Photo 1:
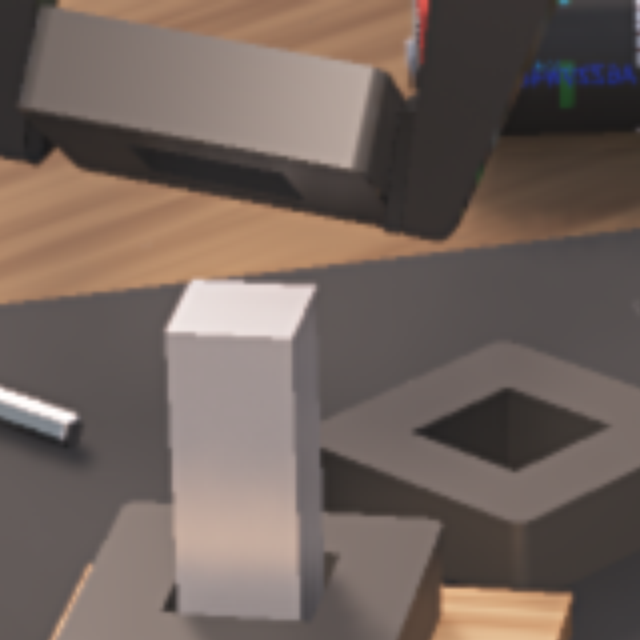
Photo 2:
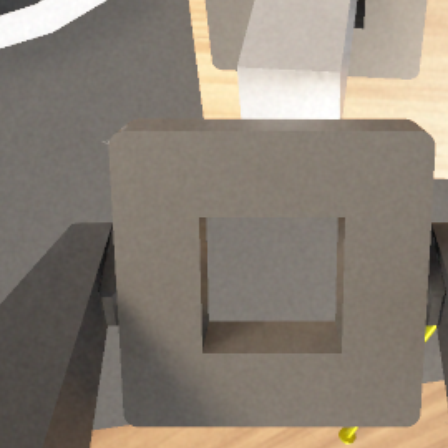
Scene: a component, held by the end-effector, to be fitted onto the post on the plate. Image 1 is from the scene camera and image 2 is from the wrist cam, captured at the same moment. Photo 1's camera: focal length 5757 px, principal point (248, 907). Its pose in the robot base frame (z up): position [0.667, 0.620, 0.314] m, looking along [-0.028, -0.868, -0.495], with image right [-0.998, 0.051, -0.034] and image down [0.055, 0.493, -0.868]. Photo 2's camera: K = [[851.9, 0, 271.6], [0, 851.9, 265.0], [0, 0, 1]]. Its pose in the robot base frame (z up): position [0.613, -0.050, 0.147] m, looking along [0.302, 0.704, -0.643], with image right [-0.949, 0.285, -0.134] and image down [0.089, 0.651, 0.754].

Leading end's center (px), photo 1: (216, 172)
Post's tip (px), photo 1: (241, 308)
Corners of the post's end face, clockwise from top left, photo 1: (192, 280), (315, 286), (291, 337), (165, 331)
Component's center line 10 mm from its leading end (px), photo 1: (235, 83)
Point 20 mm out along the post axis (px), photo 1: (235, 143)
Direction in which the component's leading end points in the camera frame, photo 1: [-0.21, 0.98, -0.01]
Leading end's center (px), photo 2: (272, 260)
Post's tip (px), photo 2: (289, 110)
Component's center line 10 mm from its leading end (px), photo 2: (272, 283)
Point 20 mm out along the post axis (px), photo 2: (270, 210)
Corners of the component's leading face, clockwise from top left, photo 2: (123, 118), (420, 118), (406, 389), (137, 389)
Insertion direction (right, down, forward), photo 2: [0.13, -0.75, 0.64]
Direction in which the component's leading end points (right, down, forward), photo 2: [0.00, -0.29, 0.96]
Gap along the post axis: 20 mm
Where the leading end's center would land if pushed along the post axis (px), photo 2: (290, 159)
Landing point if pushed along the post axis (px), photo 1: (222, 343)
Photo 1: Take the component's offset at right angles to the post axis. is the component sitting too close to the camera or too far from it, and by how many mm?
too close to the camera, 9 mm
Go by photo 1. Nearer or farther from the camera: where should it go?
farther
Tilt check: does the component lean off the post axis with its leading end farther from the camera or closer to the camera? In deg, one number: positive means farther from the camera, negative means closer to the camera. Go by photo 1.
-30.5
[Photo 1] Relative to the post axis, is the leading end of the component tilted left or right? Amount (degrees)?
Left, 14.3 degrees
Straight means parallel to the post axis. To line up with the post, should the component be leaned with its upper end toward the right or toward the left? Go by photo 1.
Its upper end should be leaned toward the left.
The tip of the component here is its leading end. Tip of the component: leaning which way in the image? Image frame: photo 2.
Left
